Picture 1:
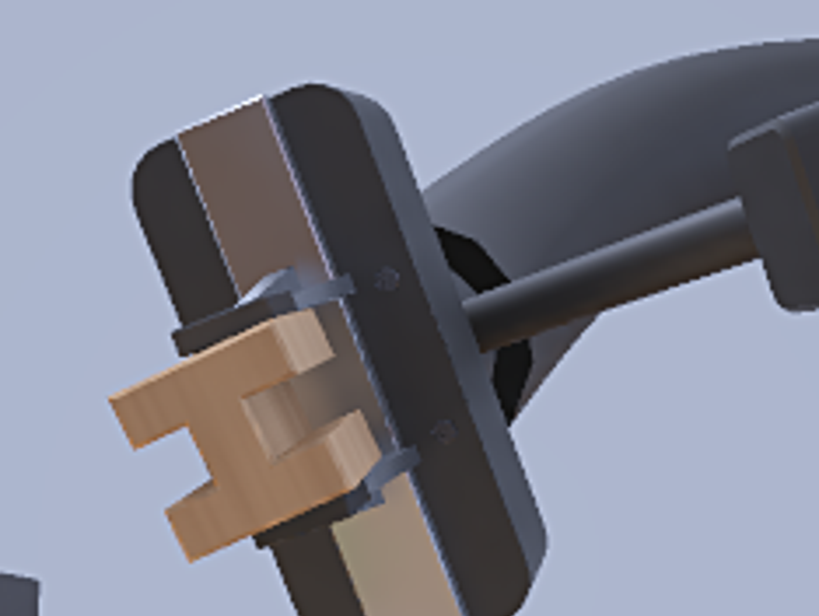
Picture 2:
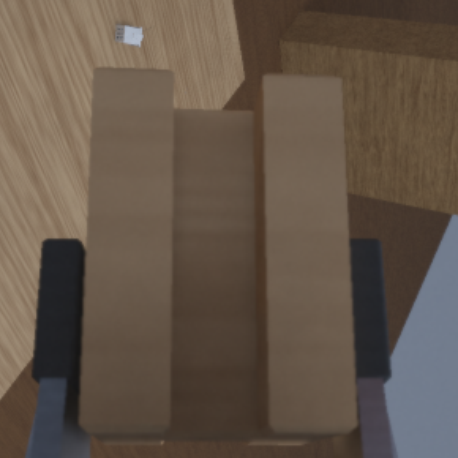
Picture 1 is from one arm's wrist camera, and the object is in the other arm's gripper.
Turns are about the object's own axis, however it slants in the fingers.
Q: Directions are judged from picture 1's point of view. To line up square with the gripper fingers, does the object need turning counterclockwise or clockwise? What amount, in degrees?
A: 4° clockwise
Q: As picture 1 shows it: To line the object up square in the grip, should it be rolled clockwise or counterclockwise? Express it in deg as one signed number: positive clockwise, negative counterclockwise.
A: 4
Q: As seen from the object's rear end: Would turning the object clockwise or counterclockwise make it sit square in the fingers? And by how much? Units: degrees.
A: 4° counterclockwise
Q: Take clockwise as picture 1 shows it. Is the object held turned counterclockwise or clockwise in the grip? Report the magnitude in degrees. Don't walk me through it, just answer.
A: 4° counterclockwise
